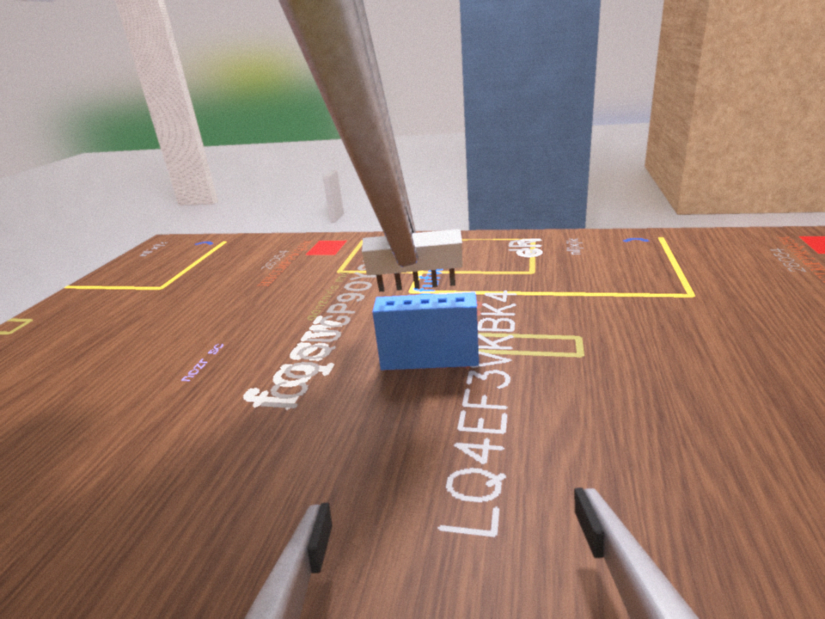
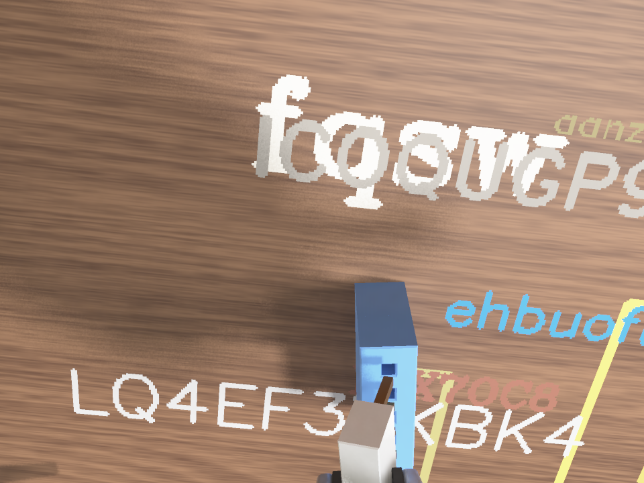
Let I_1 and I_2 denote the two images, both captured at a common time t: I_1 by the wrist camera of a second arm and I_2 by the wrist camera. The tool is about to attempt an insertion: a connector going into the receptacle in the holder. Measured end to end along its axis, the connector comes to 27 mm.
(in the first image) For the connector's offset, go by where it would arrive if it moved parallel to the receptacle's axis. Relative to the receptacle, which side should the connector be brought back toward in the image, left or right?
Right
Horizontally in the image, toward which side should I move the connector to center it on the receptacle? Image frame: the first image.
The right.
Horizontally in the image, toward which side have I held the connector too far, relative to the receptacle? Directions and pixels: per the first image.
The left.
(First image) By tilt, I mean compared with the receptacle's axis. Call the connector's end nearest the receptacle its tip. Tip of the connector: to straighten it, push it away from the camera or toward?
Toward
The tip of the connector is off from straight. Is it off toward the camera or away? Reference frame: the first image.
away
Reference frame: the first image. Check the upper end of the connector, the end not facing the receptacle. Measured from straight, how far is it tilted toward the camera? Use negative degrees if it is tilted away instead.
18°
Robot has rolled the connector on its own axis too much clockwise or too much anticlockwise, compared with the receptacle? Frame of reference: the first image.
anticlockwise
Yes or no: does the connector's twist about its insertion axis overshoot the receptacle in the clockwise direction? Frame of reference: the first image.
No
